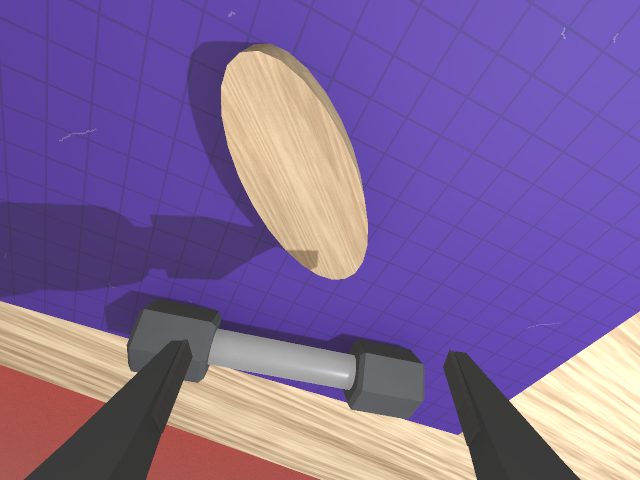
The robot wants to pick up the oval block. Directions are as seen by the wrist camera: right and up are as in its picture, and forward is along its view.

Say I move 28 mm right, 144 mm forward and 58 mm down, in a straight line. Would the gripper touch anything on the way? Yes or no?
Yes

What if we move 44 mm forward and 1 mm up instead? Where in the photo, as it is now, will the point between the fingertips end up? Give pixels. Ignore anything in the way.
[318, 320]

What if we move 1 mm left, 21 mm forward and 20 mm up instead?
[316, 289]

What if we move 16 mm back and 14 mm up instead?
[317, 326]

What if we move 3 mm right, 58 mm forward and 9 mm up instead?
[324, 300]

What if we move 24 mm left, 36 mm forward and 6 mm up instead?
[267, 314]

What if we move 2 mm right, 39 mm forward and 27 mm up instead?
[323, 267]

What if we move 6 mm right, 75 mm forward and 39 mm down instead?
[328, 377]
